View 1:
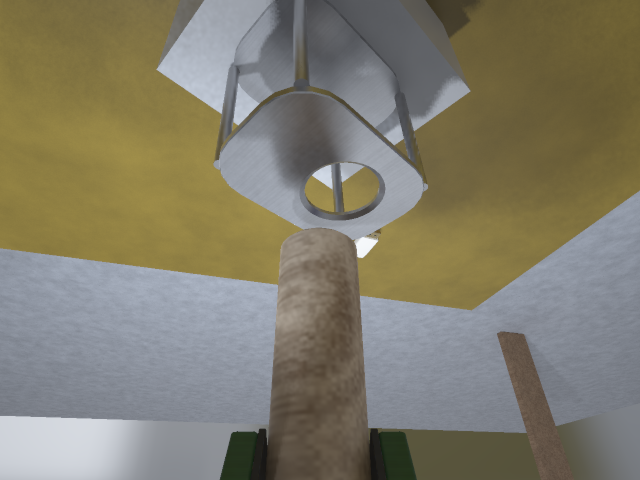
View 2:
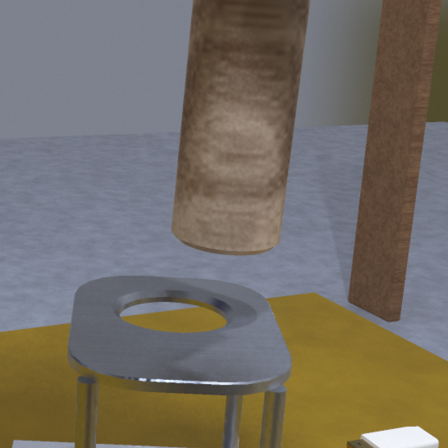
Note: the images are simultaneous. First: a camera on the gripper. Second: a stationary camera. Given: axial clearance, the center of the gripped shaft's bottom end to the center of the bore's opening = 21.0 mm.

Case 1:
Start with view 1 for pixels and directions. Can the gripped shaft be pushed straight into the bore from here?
No. Swing the gripped shaft's back end 2 deg right, pivoting on its tip. Shift the gripped shaft 10.5 mm right and 6.3 mm towards the camera. Then guide it straight in.
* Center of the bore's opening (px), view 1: (342, 193)
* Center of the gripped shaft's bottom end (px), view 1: (318, 248)
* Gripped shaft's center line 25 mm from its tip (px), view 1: (318, 308)
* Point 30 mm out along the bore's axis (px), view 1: (348, 257)
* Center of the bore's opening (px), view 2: (173, 309)
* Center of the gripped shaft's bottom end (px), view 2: (224, 240)
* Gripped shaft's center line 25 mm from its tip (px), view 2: (234, 147)
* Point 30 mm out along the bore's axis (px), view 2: (180, 202)
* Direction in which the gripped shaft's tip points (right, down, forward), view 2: [-0.08, 0.95, 0.29]
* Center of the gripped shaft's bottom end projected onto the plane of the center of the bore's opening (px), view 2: (218, 314)
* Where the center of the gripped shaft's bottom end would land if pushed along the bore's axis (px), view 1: (316, 206)
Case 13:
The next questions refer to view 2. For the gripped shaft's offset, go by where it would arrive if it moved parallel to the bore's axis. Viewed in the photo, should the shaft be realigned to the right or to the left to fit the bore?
Left
